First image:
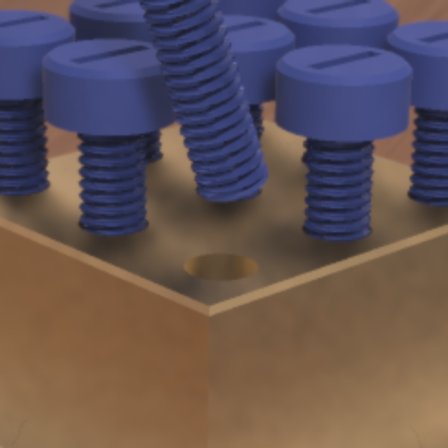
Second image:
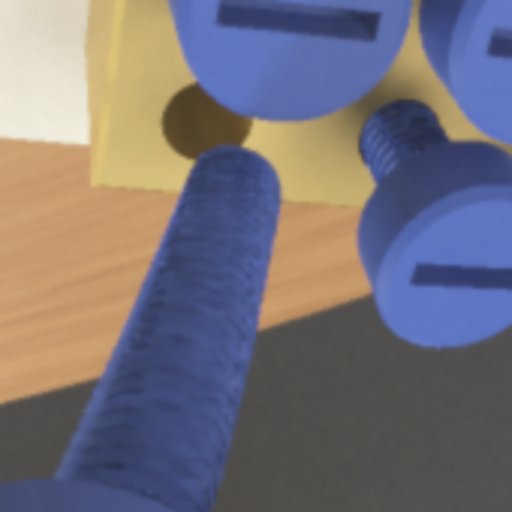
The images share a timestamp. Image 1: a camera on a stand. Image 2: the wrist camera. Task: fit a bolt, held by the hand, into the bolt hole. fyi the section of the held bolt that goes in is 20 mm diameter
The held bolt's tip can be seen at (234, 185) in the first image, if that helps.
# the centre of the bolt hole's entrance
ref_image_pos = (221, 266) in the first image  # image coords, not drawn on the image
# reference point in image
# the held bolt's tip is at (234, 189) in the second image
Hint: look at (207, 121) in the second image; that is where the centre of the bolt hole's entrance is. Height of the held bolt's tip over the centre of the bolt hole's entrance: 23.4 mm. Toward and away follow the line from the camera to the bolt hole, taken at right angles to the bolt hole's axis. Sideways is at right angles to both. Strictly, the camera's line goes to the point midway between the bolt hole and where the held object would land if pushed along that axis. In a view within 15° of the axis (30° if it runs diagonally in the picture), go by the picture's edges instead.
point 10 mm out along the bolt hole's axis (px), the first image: (221, 232)
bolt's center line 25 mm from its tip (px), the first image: (209, 101)
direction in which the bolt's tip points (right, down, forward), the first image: [0.25, 0.80, 0.55]
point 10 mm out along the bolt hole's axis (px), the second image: (213, 145)
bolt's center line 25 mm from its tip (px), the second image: (216, 249)
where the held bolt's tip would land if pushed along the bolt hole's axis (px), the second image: (218, 130)
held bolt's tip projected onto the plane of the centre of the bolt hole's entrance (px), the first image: (233, 266)

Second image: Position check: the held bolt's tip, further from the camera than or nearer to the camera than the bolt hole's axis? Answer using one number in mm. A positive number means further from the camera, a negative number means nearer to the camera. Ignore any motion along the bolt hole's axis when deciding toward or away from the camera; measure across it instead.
2.8

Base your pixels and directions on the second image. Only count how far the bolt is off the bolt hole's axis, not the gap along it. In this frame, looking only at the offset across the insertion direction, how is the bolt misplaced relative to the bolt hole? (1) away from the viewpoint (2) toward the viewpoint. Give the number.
1

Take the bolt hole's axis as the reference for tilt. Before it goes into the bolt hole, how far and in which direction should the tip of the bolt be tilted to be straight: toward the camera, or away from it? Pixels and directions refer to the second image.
12° toward the camera

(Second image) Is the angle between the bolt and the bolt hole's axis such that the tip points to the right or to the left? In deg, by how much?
13 degrees right

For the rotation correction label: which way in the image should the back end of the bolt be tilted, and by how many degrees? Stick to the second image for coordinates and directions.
Right, 13°

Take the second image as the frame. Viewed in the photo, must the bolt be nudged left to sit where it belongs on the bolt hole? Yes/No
Yes

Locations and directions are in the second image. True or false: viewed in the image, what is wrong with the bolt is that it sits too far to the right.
True
